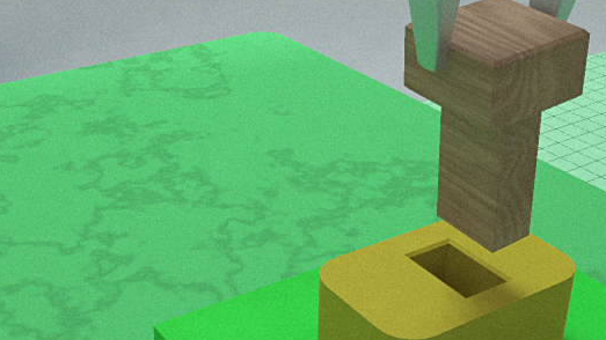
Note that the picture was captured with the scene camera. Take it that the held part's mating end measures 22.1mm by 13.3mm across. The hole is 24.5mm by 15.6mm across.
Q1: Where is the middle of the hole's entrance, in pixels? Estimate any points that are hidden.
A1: (457, 266)
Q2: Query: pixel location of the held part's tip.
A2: (481, 225)
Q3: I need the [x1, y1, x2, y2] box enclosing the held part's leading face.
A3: [436, 199, 529, 253]
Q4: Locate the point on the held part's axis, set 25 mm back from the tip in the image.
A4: (487, 145)
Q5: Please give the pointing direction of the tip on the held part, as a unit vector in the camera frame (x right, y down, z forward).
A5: [0.04, 0.85, 0.53]
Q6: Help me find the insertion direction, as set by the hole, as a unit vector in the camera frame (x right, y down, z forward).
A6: [-0.02, 0.89, 0.46]
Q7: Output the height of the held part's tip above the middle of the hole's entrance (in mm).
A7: 17.0
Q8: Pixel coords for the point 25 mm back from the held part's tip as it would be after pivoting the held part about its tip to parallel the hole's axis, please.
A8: (492, 142)
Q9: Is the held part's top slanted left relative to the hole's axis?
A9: yes
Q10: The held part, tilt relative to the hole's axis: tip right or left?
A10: right
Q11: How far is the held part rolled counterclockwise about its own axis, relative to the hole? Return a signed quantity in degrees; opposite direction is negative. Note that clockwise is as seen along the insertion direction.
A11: 0
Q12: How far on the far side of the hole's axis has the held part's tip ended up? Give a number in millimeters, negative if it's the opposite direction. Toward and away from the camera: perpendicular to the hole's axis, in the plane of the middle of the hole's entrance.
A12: -4.4
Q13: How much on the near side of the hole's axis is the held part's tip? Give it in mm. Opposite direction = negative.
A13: 4.4
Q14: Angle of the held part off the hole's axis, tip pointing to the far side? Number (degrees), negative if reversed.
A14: 5
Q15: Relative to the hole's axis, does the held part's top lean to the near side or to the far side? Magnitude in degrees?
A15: 5 degrees to the near side
